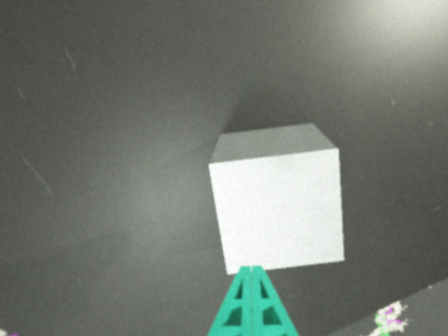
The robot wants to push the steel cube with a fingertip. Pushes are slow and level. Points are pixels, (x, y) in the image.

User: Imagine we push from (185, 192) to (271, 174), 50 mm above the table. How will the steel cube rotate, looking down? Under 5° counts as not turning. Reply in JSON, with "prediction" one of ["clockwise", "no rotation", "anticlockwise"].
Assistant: {"prediction": "clockwise"}
